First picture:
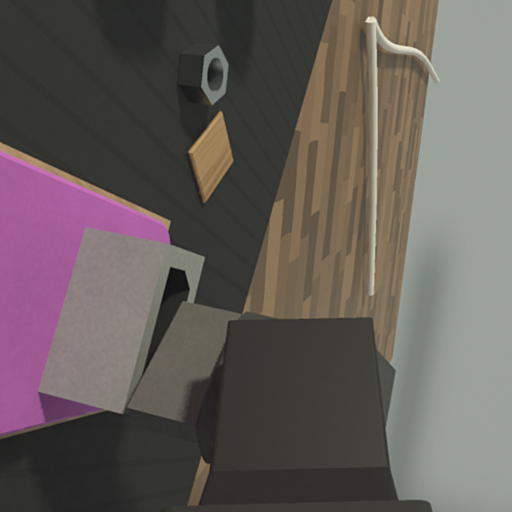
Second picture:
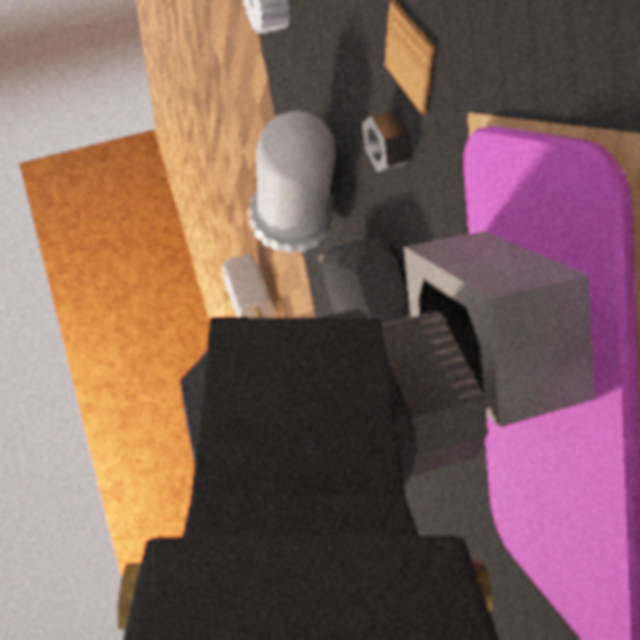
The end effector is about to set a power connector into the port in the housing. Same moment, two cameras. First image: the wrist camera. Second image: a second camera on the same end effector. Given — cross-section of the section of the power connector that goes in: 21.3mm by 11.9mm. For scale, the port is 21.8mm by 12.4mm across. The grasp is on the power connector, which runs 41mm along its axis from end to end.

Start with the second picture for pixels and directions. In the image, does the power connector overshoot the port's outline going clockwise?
Yes.
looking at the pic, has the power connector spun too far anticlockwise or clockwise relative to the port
clockwise
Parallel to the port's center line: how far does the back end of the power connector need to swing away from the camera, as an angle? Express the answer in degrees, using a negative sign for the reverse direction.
0
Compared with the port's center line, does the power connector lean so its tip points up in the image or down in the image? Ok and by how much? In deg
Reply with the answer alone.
0 degrees
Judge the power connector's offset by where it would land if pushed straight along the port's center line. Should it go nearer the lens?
No
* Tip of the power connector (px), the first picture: (162, 367)
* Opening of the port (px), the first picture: (168, 326)
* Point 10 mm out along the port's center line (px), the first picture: (217, 338)
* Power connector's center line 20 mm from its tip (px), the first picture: (268, 394)
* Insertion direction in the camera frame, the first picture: [-0.97, -0.17, 0.18]
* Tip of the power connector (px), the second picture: (454, 373)
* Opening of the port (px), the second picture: (446, 327)
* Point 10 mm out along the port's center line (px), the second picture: (390, 341)
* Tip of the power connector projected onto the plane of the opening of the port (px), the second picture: (469, 369)
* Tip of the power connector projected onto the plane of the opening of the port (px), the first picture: (149, 364)
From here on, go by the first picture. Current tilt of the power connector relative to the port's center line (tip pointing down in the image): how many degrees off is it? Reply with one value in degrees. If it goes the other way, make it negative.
0
